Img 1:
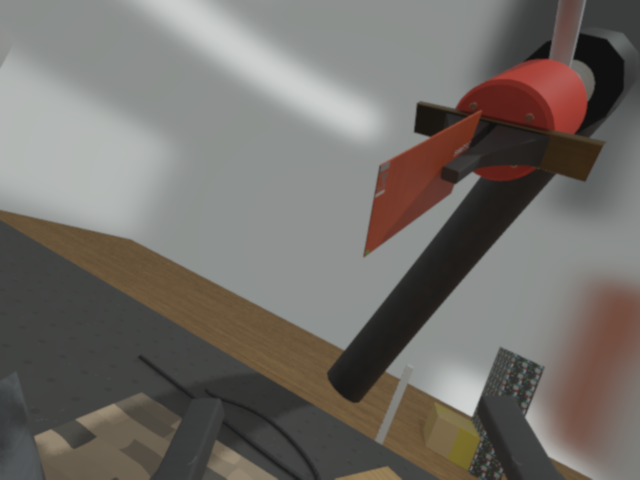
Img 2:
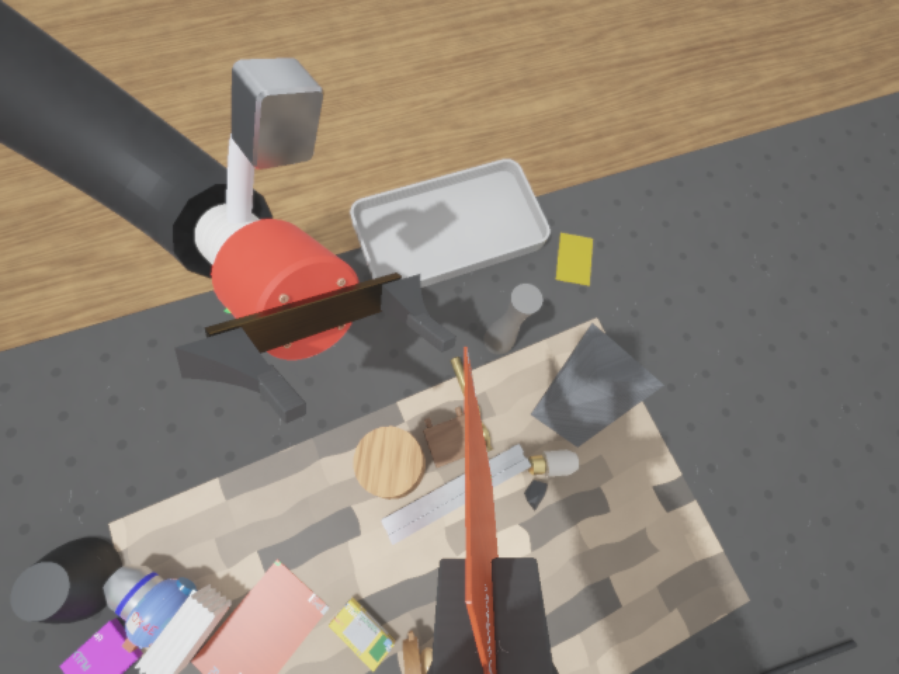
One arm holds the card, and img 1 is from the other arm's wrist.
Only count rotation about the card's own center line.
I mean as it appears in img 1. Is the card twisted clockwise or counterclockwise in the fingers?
clockwise
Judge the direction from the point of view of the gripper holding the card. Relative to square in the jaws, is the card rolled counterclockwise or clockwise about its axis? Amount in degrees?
7° counterclockwise
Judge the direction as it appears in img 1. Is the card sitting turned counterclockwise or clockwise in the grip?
clockwise
